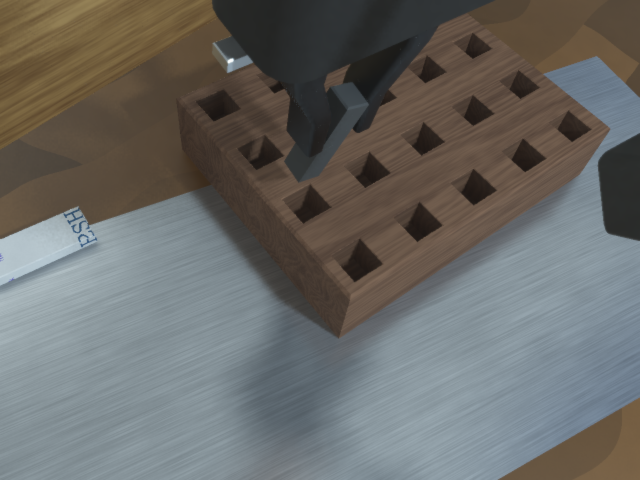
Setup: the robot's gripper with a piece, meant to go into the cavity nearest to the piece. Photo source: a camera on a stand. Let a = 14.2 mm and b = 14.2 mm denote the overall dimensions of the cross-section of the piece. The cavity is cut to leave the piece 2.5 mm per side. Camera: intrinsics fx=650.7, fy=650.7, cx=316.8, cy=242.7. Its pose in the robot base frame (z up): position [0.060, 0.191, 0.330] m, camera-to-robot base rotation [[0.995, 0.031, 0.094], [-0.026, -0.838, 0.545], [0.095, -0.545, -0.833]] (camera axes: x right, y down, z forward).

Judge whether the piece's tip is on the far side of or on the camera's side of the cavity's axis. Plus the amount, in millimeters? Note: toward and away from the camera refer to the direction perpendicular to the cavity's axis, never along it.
6.6 mm to the far side

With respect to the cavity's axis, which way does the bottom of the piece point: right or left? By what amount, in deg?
19 degrees left

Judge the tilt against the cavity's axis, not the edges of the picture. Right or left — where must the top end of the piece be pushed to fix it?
It must be pushed to the left.

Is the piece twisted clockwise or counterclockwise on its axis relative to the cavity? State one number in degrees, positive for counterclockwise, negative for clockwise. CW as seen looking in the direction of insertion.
-1

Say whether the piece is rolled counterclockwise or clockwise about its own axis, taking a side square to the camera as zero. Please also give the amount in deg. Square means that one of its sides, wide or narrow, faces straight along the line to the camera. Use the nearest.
29 degrees clockwise

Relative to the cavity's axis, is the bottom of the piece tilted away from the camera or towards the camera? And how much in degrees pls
2 degrees towards

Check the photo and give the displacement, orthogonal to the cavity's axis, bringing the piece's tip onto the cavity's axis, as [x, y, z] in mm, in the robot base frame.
[4.5, -7.1, 0.0]

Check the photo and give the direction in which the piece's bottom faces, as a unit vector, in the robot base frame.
[-0.32, 0.00, -0.95]

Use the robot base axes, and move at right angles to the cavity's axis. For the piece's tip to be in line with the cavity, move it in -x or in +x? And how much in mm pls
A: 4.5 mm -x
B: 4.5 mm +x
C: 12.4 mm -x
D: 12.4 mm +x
B

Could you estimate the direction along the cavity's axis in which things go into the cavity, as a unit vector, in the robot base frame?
[0.00, 0.00, -1.00]

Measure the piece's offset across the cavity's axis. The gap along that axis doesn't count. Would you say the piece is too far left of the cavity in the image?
Yes

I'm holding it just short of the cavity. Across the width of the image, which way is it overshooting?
To the left.

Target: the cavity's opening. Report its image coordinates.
[306, 202]

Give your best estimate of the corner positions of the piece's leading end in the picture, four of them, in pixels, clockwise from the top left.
[285, 163], [303, 157], [316, 176], [298, 182]

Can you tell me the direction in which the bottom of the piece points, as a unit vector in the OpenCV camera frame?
[-0.41, 0.51, 0.76]

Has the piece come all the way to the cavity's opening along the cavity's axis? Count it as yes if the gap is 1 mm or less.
No

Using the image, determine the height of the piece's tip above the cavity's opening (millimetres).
19.2

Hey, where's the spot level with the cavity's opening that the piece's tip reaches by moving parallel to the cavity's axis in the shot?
[298, 192]

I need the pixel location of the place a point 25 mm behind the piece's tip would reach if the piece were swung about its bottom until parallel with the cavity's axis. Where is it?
[304, 137]

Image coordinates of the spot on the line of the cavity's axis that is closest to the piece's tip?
[309, 180]
